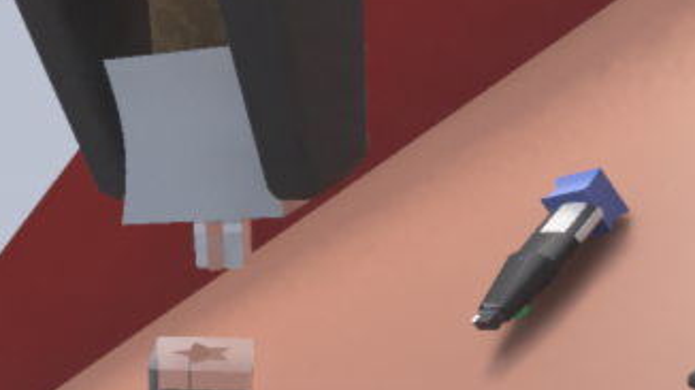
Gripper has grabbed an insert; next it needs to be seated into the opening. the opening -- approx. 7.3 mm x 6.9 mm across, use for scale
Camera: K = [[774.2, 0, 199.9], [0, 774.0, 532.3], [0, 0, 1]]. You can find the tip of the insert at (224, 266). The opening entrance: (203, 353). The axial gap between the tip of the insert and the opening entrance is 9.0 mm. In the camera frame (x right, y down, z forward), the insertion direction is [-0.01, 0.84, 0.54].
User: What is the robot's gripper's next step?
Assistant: Tilt the insert's tail end 5° to the right and 5° nearer to the camera, pivoting on its tip. Roll it 12° anticlockwise, as seen from its tail end. Move the insert 2.4 mm to the left and 4.8 mm nearer to the camera. Then guide it straight in.
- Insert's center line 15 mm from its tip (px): (216, 123)
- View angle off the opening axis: 71°
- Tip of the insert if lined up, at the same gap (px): (203, 276)
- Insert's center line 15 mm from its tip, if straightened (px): (227, 123)
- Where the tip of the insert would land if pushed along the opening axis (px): (223, 340)
